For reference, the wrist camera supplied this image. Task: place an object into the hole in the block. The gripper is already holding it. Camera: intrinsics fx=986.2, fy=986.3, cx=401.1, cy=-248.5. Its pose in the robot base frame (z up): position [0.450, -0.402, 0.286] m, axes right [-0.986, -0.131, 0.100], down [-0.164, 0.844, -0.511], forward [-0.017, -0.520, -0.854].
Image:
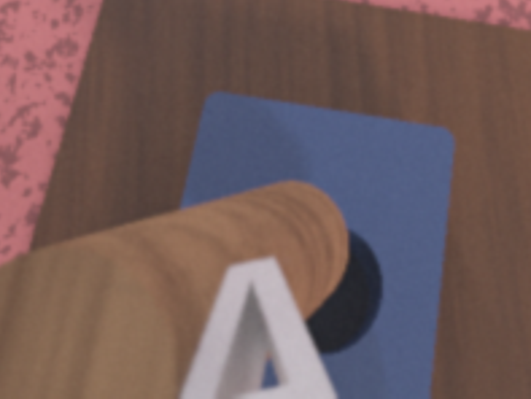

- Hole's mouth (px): [325, 287]
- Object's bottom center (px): [289, 245]
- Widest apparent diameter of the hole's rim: 131 px
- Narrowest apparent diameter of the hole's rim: 114 px
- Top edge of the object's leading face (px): [290, 181]
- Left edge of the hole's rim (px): [267, 287]
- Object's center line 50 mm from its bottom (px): [208, 295]
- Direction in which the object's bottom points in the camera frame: [0.08, 0.35, 0.93]
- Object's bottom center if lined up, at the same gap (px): [328, 283]
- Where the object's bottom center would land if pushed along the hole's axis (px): [289, 252]
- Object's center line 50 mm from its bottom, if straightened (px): [290, 210]
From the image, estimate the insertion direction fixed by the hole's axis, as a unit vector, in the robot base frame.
[0.00, 0.00, -1.00]
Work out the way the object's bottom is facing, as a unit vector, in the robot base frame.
[-0.15, -0.20, -0.97]
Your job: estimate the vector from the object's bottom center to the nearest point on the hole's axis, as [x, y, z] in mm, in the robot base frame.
[-7.3, 4.5, 0.0]
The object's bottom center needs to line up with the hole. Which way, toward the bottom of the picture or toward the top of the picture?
Down
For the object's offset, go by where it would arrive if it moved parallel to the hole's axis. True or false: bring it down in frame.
True
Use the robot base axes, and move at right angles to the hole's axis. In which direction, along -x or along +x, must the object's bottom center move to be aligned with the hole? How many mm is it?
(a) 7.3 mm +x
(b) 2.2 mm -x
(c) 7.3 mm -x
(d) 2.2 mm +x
c
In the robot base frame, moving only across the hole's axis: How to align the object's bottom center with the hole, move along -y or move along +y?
+y
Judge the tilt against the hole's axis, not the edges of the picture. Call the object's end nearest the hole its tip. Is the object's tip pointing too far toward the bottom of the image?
No
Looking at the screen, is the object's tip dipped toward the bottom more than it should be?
No
